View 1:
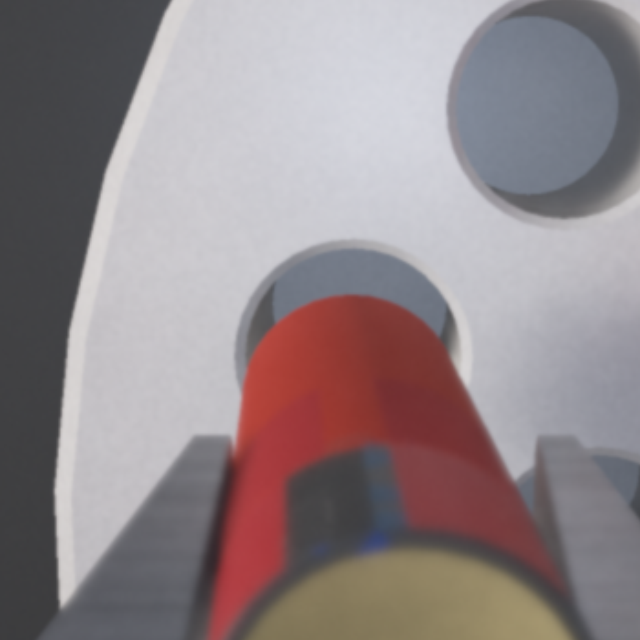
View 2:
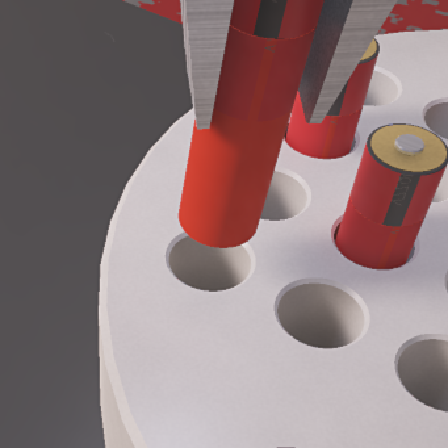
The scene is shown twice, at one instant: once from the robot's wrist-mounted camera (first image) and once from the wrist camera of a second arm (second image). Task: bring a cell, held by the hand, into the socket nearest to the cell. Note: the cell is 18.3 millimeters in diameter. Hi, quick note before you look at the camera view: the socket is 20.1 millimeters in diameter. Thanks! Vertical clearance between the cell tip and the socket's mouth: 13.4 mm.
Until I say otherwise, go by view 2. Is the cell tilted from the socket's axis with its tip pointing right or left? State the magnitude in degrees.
4° left
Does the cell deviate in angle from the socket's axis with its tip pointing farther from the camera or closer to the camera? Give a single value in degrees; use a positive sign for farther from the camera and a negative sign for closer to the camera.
1
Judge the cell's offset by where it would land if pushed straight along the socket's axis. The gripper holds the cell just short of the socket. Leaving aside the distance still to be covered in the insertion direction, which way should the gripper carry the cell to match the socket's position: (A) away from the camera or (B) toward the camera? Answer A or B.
A
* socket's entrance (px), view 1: (353, 357)
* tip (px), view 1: (350, 400)
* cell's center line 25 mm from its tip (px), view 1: (364, 481)
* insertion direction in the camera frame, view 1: [0.00, -0.14, 0.99]
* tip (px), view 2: (217, 220)
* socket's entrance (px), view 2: (210, 258)
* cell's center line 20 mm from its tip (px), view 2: (234, 148)
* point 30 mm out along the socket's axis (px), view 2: (224, 156)
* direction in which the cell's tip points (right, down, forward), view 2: [-0.08, 0.56, 0.82]
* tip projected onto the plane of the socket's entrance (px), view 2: (211, 262)
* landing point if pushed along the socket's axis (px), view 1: (353, 373)
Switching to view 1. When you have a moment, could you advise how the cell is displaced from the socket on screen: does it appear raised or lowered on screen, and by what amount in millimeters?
Lowered, 1 mm
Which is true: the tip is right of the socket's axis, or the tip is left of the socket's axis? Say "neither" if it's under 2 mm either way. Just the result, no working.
neither
